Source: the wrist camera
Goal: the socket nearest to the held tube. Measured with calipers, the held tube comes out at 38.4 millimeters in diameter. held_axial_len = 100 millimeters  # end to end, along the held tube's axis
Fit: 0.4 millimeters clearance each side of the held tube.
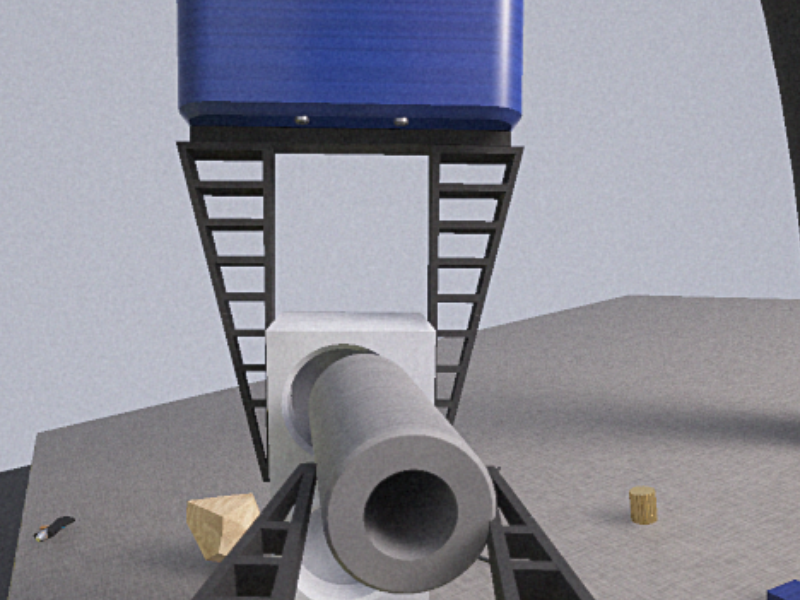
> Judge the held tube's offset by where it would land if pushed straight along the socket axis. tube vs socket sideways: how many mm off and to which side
7.0 mm, right
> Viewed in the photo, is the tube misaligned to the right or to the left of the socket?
Right
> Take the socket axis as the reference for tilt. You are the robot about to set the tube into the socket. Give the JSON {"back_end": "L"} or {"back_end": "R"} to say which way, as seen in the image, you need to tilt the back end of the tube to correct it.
{"back_end": "L"}
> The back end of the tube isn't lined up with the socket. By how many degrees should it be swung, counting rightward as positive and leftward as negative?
-5.3°
